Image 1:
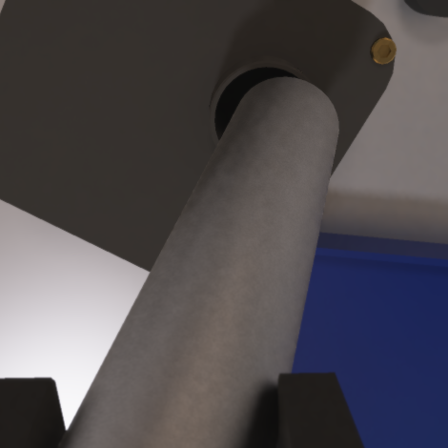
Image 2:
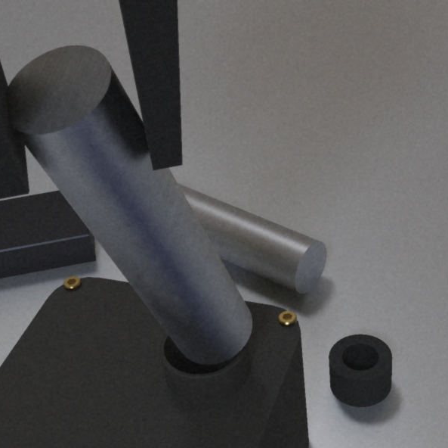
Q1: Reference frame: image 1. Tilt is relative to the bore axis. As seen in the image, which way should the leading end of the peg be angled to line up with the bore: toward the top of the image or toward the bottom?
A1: bottom
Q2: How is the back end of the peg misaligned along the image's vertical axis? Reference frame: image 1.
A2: Tilted down
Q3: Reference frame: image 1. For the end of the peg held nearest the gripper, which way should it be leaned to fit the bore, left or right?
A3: right
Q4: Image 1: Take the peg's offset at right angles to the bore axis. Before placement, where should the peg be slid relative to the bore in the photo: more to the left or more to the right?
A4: It should be slid more to the left.
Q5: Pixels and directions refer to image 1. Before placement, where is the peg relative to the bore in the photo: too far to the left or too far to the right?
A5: It's too far to the right.
